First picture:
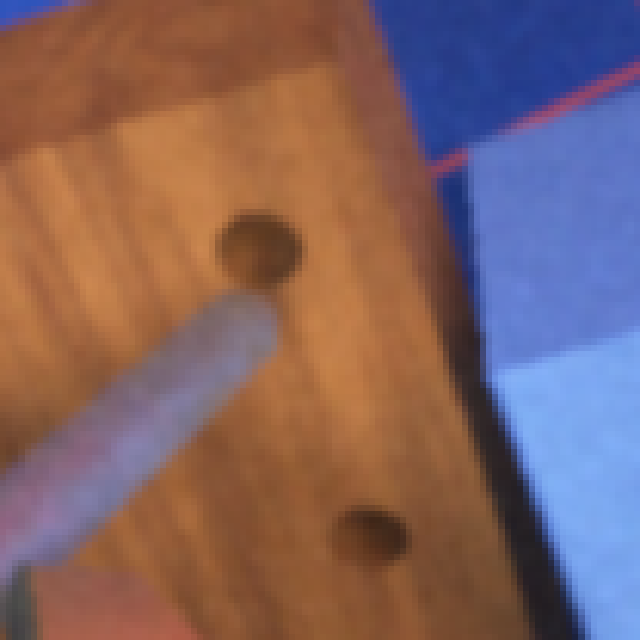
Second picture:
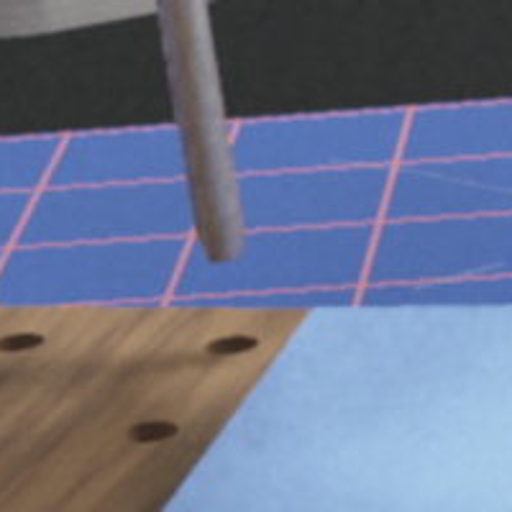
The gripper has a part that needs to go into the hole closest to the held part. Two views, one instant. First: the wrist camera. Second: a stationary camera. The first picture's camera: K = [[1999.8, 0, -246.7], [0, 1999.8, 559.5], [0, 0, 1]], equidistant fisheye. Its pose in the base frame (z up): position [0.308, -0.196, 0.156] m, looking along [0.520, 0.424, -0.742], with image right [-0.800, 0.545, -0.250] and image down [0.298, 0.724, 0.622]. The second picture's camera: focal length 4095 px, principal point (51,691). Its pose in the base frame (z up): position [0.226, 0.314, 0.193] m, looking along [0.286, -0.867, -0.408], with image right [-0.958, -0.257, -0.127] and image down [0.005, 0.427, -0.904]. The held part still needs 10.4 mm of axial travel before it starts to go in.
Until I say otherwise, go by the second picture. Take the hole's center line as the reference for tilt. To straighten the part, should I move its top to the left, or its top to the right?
Top to the right
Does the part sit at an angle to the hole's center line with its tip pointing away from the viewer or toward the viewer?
toward
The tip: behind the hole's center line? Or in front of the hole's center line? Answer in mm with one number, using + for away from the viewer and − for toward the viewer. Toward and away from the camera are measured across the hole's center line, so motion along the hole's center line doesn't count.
+0.4
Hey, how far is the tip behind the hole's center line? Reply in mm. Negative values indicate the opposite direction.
+0.4
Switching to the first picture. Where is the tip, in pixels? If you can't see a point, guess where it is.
(252,318)
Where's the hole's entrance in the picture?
(259,250)
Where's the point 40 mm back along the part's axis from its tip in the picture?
(9,541)
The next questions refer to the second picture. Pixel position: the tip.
(224,261)
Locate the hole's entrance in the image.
(231,345)
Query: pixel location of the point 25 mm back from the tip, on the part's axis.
(189,51)
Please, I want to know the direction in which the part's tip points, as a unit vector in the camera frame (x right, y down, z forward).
[0.17, 0.98, 0.06]
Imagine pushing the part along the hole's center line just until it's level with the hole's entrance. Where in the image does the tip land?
(234,343)
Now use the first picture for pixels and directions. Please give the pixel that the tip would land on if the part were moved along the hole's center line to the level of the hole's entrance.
(259,244)
